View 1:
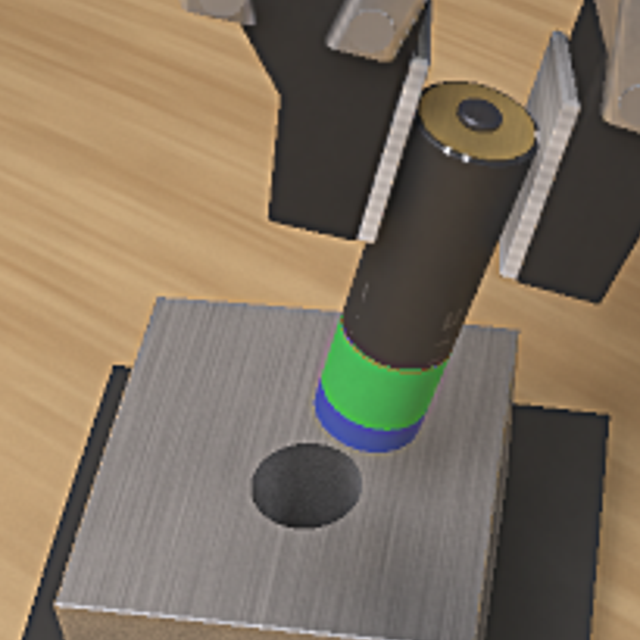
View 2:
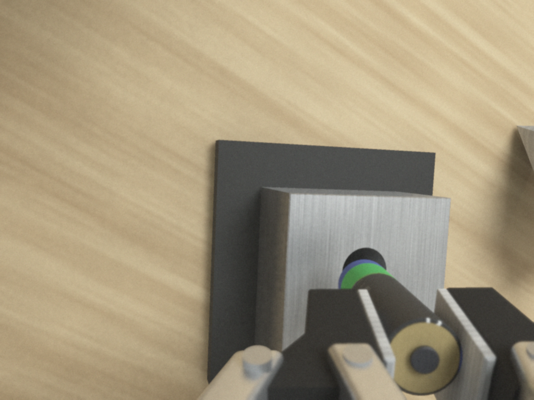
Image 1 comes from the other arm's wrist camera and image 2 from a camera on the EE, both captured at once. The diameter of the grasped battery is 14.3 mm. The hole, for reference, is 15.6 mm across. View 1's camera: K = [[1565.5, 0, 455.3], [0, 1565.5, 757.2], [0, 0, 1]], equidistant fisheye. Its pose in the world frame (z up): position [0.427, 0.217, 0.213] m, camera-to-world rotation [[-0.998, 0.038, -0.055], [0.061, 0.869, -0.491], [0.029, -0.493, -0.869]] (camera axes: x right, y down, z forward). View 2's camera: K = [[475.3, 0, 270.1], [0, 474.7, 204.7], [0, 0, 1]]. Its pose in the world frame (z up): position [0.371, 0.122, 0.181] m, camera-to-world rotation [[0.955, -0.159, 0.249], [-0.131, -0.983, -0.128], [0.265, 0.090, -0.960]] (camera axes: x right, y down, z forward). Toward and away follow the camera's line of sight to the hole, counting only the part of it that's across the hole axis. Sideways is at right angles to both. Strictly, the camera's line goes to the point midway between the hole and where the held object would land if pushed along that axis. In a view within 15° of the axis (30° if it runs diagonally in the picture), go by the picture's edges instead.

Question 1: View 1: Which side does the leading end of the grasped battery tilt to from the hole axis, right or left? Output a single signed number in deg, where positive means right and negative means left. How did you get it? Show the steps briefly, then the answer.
Leading end at (367, 411)
50 mm back along its center line: (477, 119)
If it were straight, that would be at (361, 101)
The difference has a component of 115.5 px right
At about 9.41 px/mm, that's 115.5 / 9.41 = 12.3 mm
Its rear end leans asin(12.3 / 50) = 14° that way, so its leading end points left
So: -14
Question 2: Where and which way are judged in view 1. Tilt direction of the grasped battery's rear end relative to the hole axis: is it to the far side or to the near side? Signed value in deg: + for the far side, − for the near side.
-2
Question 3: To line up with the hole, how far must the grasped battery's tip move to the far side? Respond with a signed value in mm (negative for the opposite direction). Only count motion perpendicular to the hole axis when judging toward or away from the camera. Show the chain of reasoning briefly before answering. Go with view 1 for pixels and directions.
View 1: leading end at (367, 411), hole at (306, 485)
View 2: leading end at (363, 284), hole at (364, 271)
Let g be the gap along the axis, d the offset away from view 1's camera, and s the offset to the right in view 1
s ≈ 8.7 mm
In view 1 it looks 9.0 mm out along the axis: 0.64 g + 0.77 d - 0.02 s = 9.0
In view 2 it looks 3.4 mm across the axis (down is positive): 0.81 d + 0.59 s = 3.4
Solving: g = 16.9 mm, d = -2.1 mm
So: 2.1
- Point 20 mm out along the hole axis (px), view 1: (299, 387)
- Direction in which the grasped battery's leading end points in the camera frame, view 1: [-0.28, 0.46, 0.84]
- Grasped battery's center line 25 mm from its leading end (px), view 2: (386, 312)
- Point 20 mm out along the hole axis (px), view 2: (397, 287)
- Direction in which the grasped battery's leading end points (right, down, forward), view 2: [-0.02, -0.09, 1.00]
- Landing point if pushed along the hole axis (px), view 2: (338, 270)
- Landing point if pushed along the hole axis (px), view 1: (369, 493)
